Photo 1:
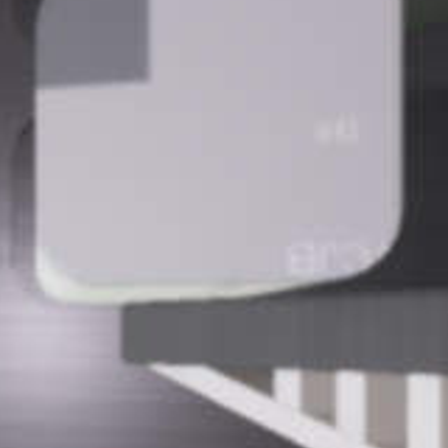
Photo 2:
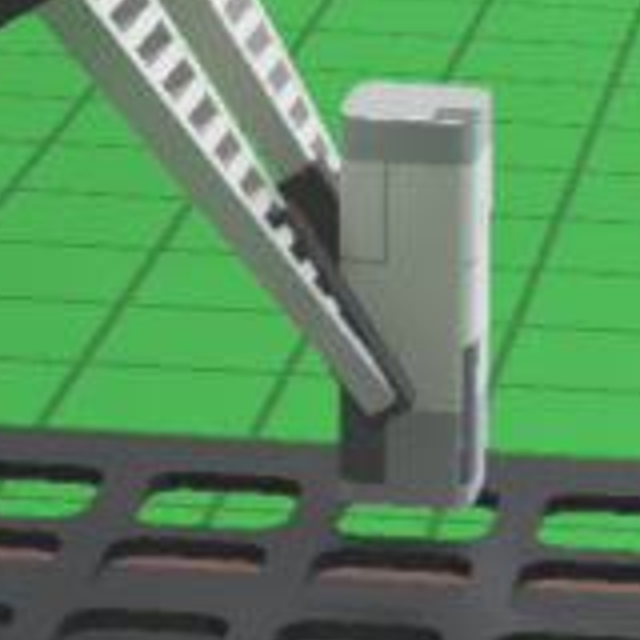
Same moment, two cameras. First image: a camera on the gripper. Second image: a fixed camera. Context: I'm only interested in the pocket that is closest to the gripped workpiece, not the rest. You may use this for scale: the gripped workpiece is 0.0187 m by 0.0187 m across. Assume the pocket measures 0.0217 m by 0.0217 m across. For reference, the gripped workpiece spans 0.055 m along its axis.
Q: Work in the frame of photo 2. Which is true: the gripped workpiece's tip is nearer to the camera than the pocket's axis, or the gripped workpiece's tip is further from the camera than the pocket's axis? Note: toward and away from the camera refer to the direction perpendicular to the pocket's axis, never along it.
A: further
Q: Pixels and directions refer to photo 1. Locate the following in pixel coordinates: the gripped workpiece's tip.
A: (131, 215)
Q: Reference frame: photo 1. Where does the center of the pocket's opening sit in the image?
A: (119, 207)
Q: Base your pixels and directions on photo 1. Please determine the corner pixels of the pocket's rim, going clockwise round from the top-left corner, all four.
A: (12, 111), (232, 98), (232, 308), (12, 310)
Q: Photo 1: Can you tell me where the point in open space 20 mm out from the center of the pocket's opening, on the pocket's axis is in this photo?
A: (135, 183)
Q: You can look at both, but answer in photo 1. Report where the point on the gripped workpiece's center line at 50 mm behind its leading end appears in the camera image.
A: (198, 131)
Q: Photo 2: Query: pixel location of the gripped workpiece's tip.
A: (411, 485)
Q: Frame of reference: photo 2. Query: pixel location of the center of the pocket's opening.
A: (416, 510)
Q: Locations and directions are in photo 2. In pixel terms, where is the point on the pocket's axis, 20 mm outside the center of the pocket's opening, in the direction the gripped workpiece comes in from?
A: (418, 372)
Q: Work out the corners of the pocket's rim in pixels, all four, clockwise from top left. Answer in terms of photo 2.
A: (351, 480), (504, 489), (484, 540), (325, 531)
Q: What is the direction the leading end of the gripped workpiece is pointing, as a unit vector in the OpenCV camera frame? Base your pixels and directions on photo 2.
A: [-0.05, 0.95, 0.30]
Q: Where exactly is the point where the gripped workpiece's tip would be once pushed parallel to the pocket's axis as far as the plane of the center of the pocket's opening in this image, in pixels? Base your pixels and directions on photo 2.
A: (411, 506)
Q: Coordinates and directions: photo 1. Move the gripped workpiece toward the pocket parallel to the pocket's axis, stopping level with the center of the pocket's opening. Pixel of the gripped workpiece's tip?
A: (128, 218)
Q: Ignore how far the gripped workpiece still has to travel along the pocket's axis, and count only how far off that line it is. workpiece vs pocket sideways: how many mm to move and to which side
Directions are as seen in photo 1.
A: 1 mm, left
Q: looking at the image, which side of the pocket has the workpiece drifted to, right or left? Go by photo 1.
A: right
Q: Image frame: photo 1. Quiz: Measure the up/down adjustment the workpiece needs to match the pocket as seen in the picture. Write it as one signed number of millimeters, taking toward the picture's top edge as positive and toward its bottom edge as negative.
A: +1 mm
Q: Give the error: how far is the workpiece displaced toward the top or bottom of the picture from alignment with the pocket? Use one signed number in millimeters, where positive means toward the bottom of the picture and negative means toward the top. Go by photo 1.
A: +1 mm
